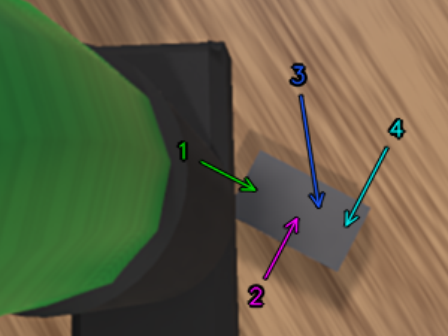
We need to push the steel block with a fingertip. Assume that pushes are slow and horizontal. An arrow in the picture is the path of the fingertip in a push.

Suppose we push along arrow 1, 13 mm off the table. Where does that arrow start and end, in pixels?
From [201, 161] to [254, 189]

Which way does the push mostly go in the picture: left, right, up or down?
right

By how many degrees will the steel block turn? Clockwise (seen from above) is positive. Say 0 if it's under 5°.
0
